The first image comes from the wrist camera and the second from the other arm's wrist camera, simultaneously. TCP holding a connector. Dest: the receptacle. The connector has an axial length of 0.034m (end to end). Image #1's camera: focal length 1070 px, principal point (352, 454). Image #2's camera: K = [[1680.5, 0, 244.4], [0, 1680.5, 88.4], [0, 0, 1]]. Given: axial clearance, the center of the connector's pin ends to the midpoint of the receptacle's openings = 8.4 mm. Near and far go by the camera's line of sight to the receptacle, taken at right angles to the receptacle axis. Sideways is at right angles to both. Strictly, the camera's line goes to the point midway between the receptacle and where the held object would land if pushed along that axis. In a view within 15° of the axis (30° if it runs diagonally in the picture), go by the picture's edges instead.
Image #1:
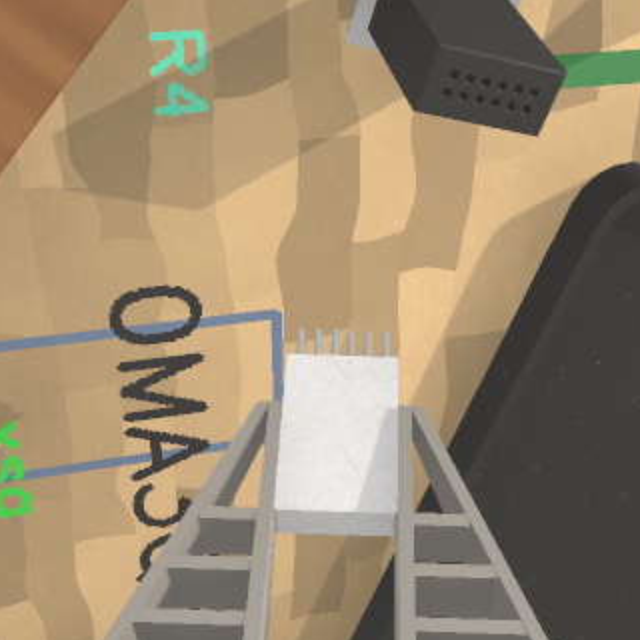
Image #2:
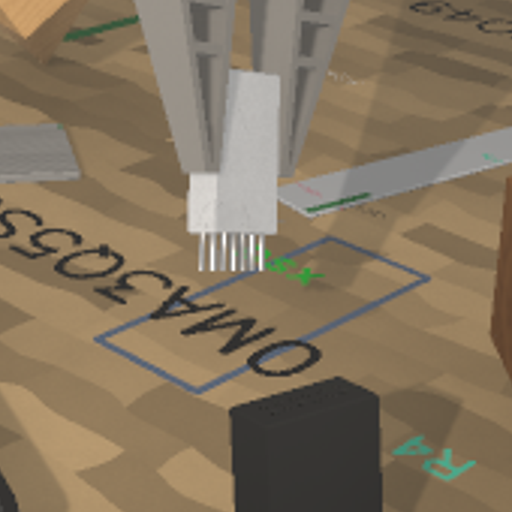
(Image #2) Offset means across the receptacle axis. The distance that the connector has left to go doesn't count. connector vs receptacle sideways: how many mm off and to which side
10.5 mm, left
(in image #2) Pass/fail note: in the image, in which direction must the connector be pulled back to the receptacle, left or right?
Right
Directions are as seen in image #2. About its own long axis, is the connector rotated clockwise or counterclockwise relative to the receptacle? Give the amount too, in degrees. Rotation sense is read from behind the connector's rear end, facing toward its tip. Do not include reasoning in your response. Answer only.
Counterclockwise, 18°
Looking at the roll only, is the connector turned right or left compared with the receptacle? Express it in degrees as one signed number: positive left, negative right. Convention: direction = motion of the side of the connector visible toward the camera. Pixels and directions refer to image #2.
-18
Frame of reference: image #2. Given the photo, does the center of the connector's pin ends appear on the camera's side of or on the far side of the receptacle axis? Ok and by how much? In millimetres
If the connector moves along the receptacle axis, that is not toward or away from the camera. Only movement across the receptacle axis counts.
Far side, 38.8 mm
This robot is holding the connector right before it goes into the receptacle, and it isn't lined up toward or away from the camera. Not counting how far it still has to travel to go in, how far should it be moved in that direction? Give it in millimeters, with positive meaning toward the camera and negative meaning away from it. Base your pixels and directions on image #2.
+38.8 mm
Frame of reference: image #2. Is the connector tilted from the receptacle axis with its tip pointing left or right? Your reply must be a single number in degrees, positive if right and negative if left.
-4
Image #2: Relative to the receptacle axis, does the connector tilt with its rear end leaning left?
No
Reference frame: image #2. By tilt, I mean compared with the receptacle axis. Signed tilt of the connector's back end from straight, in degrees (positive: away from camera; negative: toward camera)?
+16°
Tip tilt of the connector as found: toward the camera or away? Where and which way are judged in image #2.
As found, the tip is tilted 16° toward the camera.
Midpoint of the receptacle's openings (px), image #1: (491, 93)
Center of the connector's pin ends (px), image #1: (343, 337)
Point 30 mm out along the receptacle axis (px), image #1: (570, 209)
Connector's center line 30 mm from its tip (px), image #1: (336, 498)
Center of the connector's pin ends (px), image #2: (232, 270)
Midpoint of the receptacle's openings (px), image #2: (304, 399)
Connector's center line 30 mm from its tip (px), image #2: (236, 95)
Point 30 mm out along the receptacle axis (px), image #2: (295, 205)
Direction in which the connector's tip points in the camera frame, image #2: [-0.02, 1.00, -0.08]
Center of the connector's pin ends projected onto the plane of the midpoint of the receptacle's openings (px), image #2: (234, 317)
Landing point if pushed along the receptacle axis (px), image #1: (331, 304)
